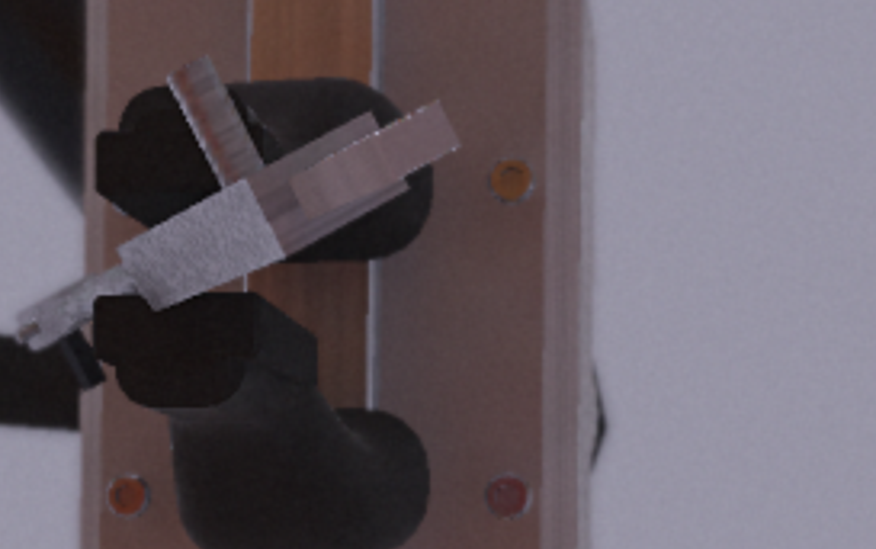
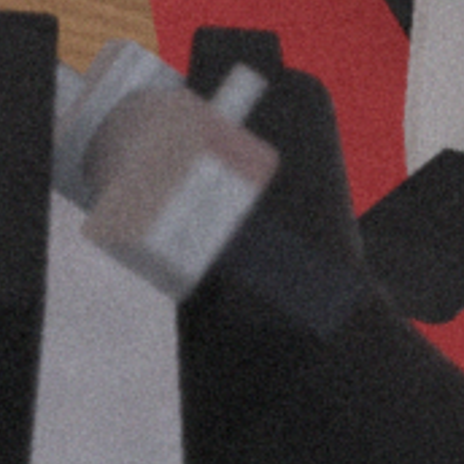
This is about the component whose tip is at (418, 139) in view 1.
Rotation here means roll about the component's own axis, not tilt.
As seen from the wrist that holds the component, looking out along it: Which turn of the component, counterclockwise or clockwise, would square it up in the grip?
counterclockwise

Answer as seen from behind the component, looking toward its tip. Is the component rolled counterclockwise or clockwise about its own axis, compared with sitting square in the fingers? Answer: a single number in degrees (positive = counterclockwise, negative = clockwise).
-30

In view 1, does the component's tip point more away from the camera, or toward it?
toward

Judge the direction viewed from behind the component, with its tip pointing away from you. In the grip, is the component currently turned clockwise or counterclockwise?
clockwise

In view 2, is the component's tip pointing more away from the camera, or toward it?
away
